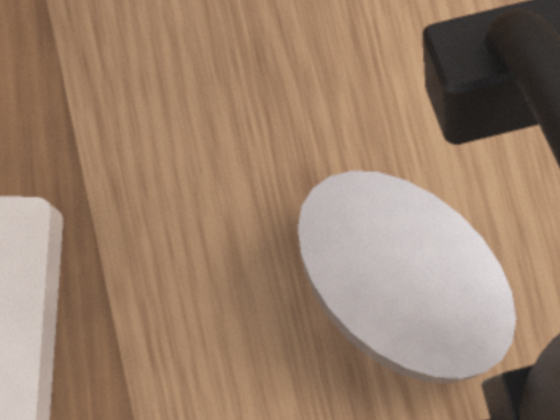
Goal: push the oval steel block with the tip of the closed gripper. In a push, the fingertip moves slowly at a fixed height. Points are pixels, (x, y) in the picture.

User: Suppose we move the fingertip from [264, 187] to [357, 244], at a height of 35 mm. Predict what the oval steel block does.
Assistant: It slides along with almost no turn.
